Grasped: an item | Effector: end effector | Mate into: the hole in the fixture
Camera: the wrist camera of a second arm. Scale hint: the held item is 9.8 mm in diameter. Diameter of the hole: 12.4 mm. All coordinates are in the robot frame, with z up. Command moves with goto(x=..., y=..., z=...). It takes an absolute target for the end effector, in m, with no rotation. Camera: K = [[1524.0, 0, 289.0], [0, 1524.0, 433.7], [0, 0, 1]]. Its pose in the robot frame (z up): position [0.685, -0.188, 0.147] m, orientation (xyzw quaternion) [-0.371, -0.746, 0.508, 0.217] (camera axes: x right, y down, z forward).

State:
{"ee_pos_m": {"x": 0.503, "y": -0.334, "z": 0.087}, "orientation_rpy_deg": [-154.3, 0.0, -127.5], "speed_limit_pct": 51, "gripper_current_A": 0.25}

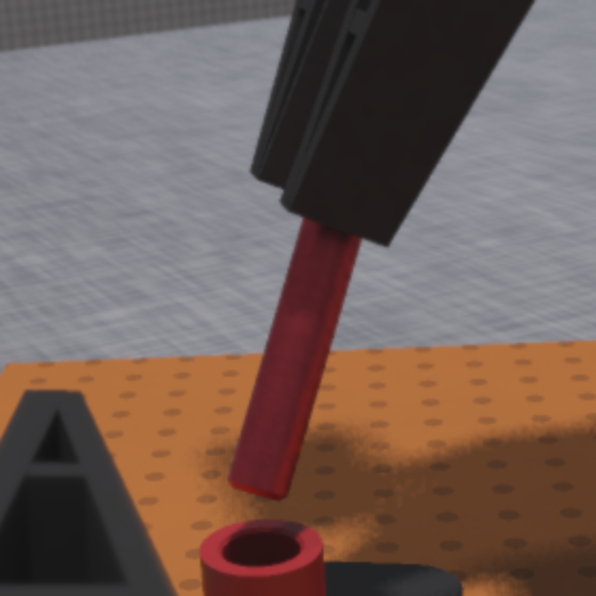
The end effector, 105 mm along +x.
goto(x=0.608, y=-0.334, z=0.087)

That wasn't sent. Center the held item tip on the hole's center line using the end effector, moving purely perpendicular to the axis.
goto(x=0.503, y=-0.333, z=0.087)
